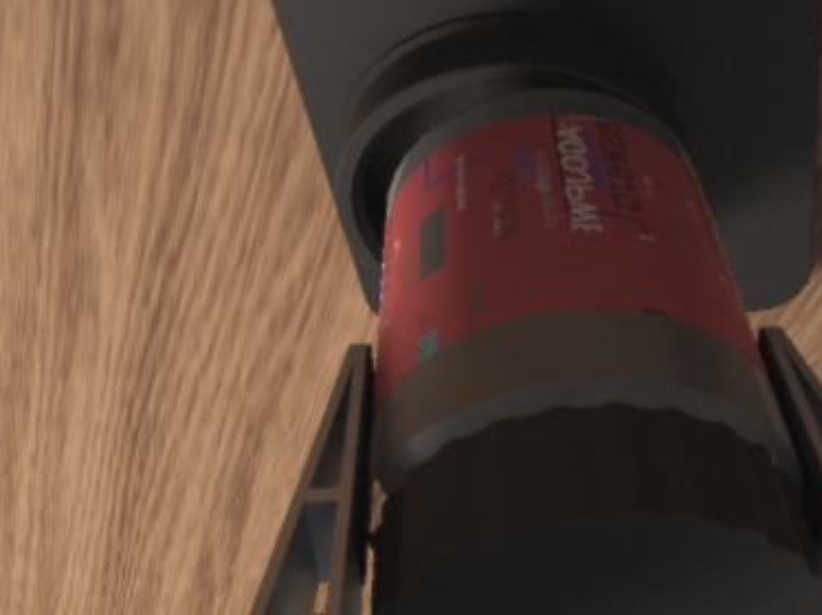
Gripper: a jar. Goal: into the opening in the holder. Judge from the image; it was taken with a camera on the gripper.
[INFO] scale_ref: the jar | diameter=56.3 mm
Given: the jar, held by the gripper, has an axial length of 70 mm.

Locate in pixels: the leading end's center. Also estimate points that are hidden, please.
[542, 205]
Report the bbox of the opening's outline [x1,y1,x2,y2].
[361, 88, 669, 311]
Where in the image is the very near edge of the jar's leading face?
[542, 91]
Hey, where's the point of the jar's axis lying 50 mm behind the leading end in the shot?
[578, 475]
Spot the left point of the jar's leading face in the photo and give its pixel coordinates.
[399, 212]
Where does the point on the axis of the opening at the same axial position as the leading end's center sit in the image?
[514, 218]
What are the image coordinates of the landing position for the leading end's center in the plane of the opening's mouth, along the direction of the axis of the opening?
[541, 196]
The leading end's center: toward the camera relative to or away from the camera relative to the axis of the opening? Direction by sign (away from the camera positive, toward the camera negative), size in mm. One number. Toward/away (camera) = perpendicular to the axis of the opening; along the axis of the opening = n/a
-3.5
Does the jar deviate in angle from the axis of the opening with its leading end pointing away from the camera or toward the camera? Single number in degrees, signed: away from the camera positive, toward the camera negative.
1
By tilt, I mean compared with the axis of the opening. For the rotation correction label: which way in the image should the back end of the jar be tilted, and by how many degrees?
Left, 4°
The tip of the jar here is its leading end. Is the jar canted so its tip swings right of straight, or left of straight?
Left
